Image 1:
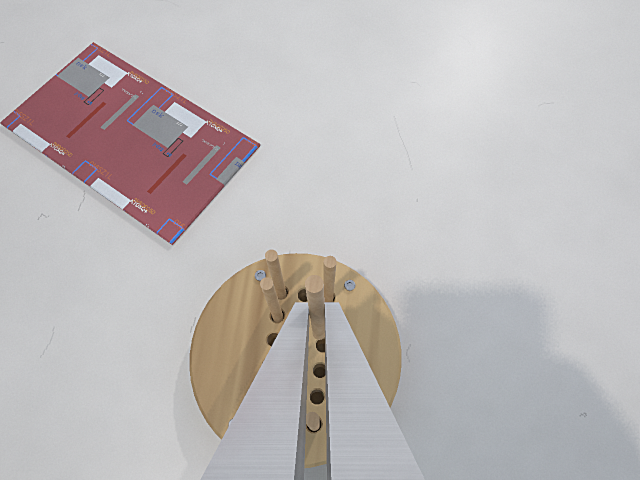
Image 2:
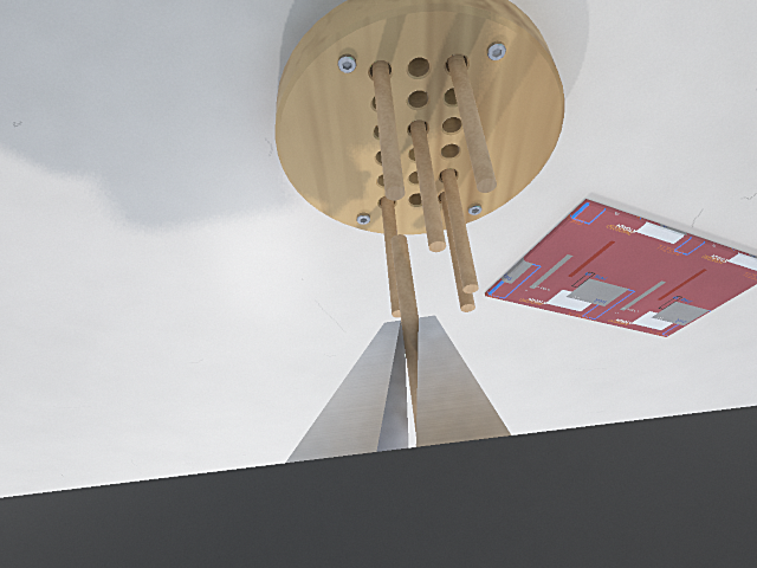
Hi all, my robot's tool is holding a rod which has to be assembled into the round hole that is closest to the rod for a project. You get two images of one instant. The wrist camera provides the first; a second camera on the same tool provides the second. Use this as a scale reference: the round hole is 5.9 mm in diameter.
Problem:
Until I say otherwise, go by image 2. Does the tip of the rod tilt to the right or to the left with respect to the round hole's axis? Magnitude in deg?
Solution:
Left, 1°
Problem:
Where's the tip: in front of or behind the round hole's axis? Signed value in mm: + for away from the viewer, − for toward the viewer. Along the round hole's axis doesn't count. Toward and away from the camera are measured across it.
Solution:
-2
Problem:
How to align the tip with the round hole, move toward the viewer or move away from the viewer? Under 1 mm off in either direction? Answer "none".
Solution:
Away
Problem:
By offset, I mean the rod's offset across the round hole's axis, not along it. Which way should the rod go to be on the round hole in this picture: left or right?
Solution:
left
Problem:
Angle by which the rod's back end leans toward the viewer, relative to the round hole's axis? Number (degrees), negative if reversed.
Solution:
0
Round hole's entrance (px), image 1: (322, 345)
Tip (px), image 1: (319, 333)
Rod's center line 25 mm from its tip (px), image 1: (317, 316)
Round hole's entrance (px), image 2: (385, 157)
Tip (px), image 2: (398, 239)
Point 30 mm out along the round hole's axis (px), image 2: (393, 230)
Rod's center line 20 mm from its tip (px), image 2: (407, 300)
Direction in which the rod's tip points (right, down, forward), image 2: [-0.09, -0.82, 0.57]
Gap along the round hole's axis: 36 mm
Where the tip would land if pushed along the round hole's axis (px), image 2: (388, 151)
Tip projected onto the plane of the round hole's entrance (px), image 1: (319, 351)
